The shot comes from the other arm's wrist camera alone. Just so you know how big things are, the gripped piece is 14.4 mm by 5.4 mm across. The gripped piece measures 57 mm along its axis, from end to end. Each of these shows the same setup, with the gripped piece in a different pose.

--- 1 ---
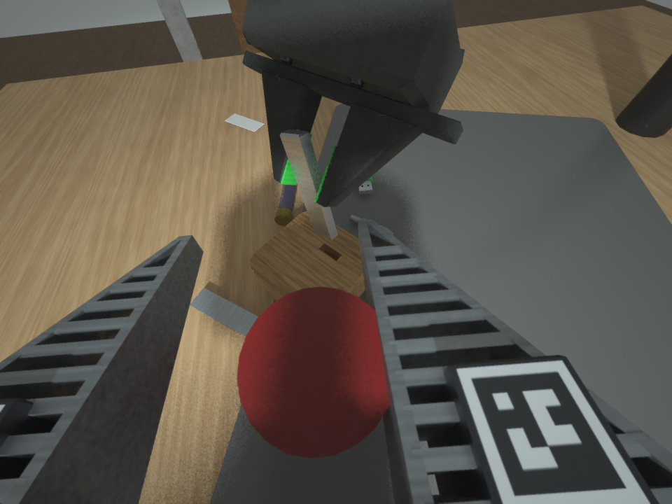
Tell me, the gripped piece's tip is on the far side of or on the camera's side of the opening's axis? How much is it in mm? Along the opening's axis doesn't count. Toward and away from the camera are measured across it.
Camera's side, 1.4 mm
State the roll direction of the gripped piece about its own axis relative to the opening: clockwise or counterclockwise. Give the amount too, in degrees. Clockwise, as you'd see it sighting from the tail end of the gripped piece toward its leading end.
Clockwise, 4°
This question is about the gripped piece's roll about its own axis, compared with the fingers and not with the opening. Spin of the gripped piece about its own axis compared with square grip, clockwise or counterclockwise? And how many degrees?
Clockwise, 7°
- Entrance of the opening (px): (330, 251)

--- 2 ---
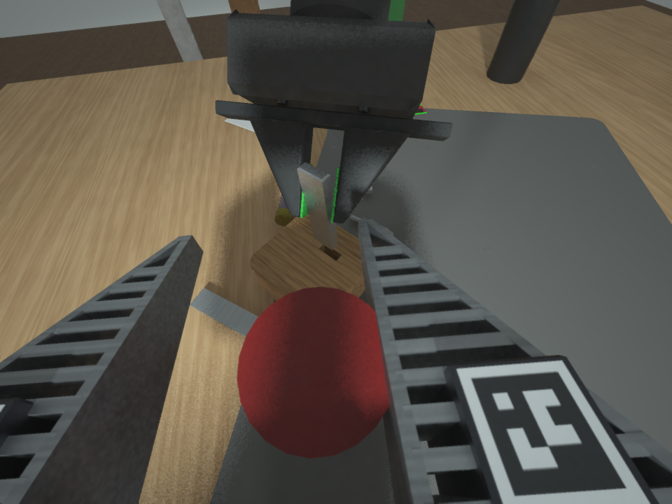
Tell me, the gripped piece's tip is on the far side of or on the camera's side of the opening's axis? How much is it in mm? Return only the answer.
Far side, 2.2 mm
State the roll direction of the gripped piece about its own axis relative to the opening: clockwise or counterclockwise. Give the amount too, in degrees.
Counterclockwise, 1°
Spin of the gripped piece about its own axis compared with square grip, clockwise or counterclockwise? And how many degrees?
Clockwise, 26°
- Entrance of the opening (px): (330, 251)
